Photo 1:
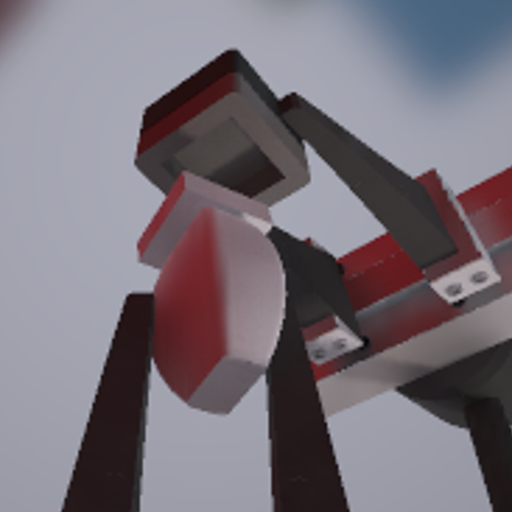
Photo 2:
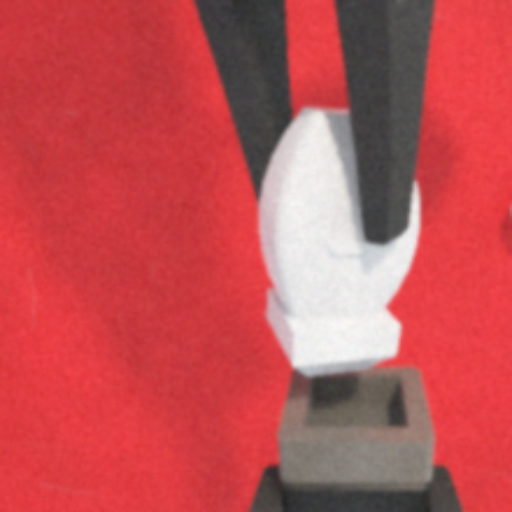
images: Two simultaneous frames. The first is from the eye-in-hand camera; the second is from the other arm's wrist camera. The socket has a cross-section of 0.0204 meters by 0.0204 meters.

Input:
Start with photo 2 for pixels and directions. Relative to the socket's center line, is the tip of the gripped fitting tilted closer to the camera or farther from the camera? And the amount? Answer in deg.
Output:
3 deg farther
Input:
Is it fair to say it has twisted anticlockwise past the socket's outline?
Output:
Yes
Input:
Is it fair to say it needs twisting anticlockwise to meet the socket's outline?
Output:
No
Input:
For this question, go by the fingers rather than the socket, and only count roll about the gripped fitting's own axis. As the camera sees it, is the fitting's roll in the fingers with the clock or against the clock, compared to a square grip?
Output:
with the clock
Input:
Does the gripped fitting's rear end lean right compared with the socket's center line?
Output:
Yes
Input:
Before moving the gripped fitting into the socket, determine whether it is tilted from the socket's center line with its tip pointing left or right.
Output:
Left
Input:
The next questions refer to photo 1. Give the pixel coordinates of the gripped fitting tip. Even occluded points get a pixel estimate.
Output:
[200, 209]
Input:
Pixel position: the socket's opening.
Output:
[223, 171]
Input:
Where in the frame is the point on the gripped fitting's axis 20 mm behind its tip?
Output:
[209, 271]
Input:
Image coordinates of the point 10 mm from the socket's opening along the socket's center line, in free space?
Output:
[223, 197]
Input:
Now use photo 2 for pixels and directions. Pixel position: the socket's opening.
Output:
[356, 399]
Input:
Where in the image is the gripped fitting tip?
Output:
[326, 357]
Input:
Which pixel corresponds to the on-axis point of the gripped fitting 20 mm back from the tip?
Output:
[334, 264]
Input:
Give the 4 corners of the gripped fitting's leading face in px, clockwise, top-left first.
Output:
[290, 346], [343, 341], [364, 369], [307, 376]
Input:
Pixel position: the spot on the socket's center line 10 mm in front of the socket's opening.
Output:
[356, 357]
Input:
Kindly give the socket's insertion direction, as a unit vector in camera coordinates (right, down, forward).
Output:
[0.00, 0.91, 0.42]
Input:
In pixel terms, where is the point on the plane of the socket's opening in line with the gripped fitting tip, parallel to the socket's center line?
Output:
[327, 398]
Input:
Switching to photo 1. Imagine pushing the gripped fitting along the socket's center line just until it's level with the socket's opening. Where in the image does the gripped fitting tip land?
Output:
[201, 182]
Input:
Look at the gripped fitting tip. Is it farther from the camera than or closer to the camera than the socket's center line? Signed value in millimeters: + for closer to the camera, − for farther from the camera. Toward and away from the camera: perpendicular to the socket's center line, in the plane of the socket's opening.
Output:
-3.4
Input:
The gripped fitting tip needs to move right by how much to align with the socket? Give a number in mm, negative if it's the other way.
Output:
5.0
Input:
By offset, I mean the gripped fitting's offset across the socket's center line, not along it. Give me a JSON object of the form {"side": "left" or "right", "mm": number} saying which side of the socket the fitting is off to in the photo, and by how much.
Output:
{"side": "left", "mm": 5.0}
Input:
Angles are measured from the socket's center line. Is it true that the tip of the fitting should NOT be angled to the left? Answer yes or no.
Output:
yes
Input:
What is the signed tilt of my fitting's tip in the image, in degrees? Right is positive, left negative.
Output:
-6°
